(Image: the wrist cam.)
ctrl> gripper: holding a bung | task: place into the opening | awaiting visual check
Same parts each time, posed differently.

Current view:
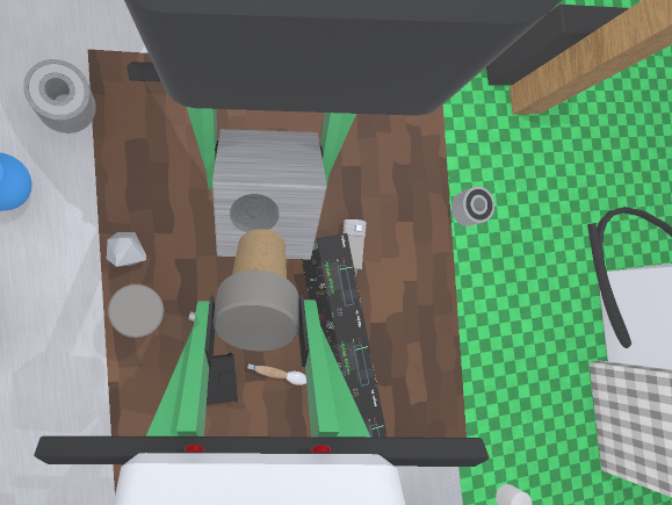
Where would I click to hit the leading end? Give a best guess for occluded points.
(261, 247)
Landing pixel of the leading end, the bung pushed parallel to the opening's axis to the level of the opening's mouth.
(261, 217)

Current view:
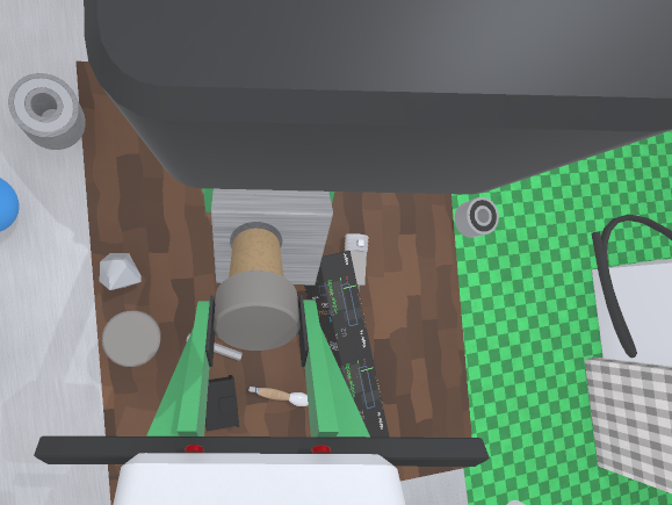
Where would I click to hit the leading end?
(256, 246)
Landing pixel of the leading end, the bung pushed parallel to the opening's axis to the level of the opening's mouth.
(256, 242)

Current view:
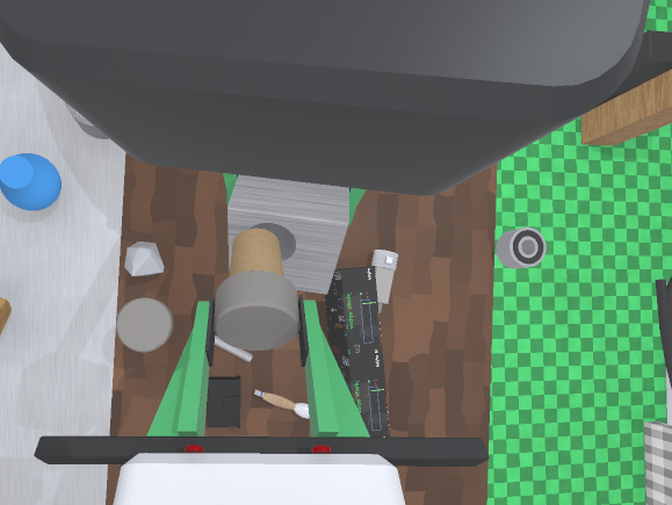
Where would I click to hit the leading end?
(256, 246)
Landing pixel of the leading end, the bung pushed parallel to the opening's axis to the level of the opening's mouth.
(257, 241)

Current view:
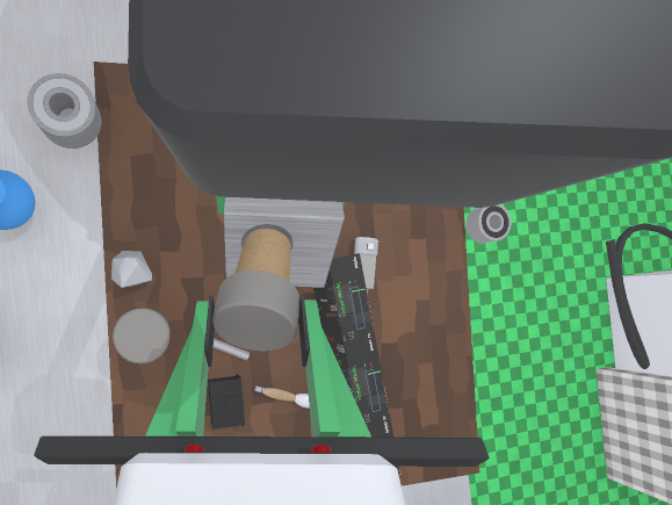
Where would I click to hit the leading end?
(267, 246)
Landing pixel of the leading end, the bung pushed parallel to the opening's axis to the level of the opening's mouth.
(267, 240)

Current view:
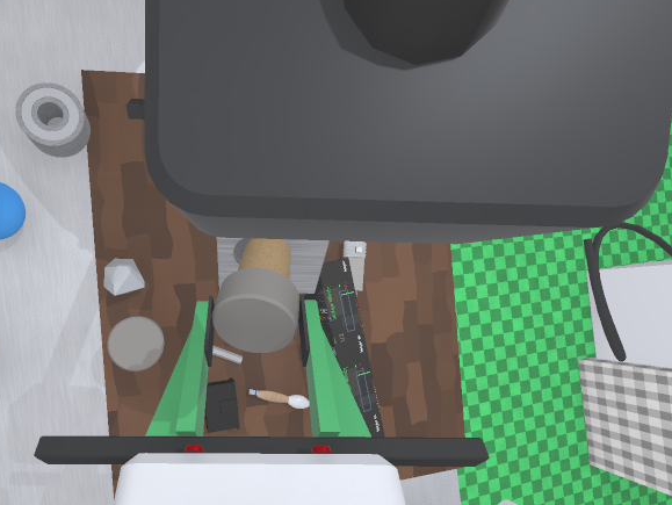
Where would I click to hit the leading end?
(267, 254)
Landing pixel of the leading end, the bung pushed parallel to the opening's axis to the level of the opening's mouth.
(267, 248)

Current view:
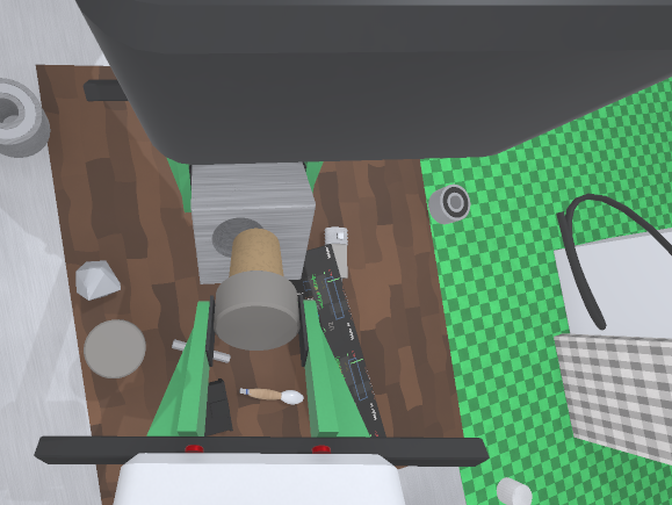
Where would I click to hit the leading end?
(256, 246)
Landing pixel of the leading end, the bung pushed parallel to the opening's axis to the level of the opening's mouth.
(255, 244)

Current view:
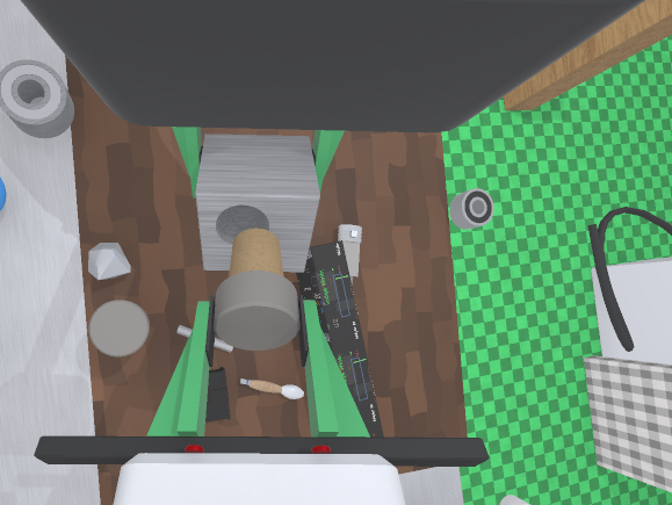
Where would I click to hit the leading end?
(256, 246)
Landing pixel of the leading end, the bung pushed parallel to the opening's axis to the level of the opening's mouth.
(255, 237)

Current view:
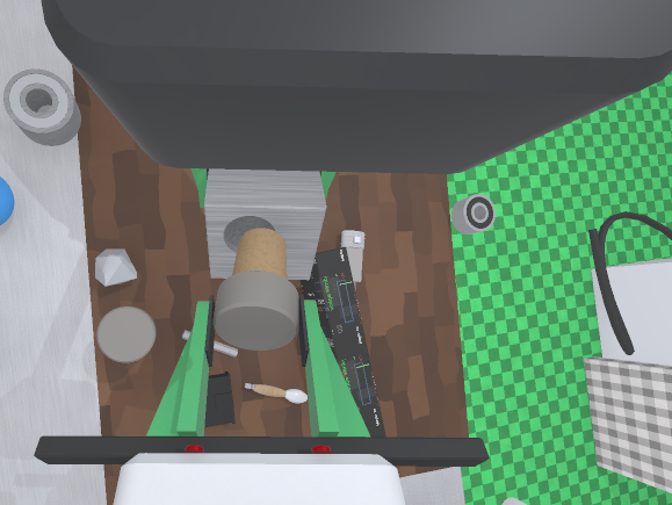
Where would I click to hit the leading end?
(262, 246)
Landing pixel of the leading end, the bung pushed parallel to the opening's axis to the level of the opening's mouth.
(262, 239)
